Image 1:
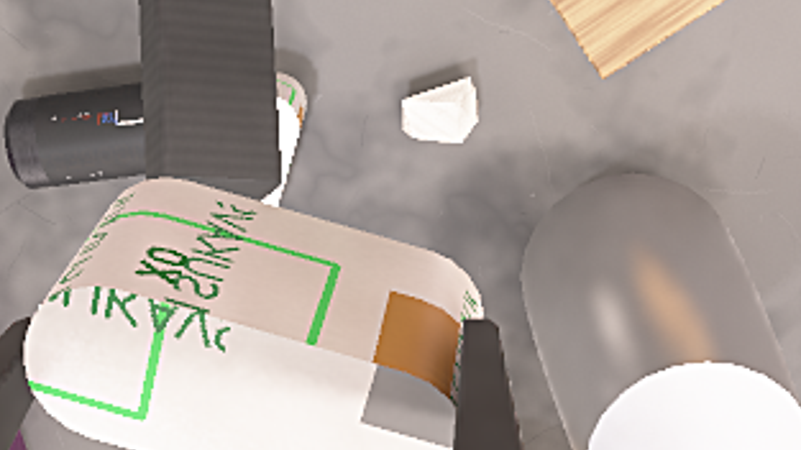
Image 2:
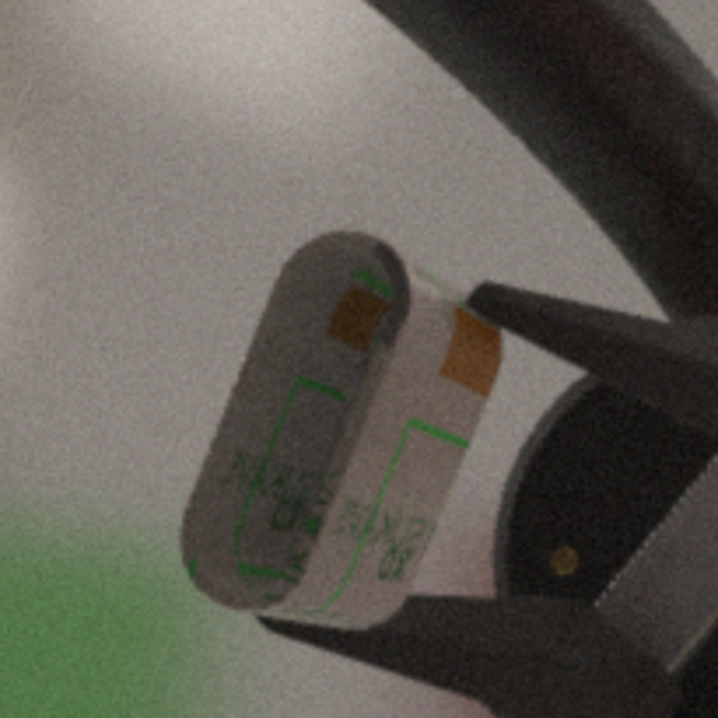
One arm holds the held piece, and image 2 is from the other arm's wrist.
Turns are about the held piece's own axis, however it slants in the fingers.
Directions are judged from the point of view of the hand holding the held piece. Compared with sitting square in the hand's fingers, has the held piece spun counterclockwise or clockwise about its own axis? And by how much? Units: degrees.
clockwise, 17°
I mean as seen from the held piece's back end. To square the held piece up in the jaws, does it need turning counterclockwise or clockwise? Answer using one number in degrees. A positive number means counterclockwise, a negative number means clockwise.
17
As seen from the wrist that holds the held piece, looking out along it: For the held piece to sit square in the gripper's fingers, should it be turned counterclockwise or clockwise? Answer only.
counterclockwise
